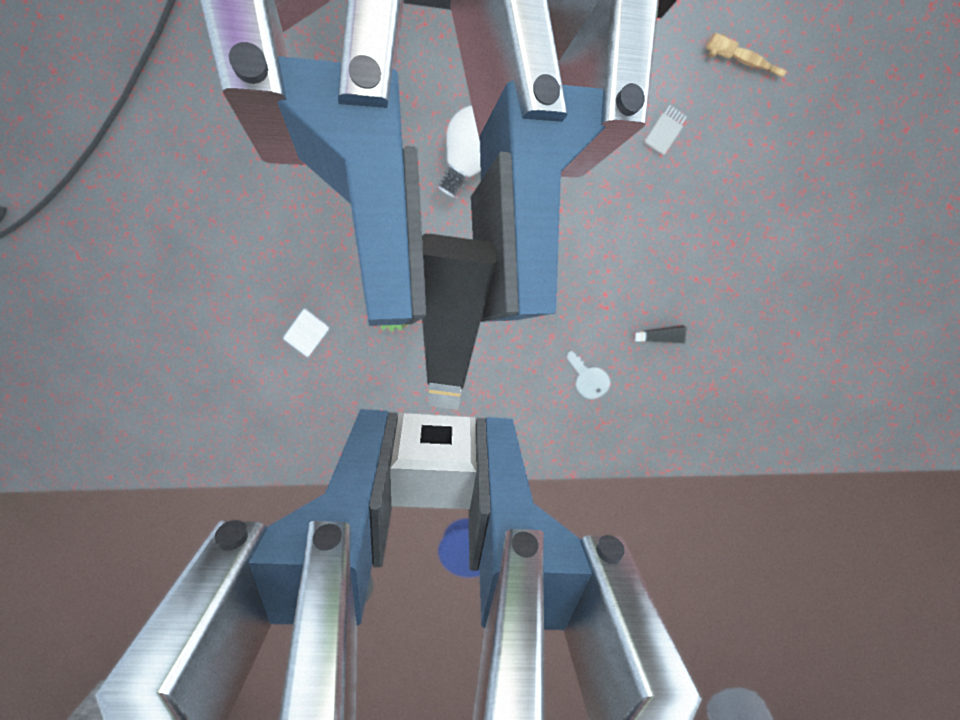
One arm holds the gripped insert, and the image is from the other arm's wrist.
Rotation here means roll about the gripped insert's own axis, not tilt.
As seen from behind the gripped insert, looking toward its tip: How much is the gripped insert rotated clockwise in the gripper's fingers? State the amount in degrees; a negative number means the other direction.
17
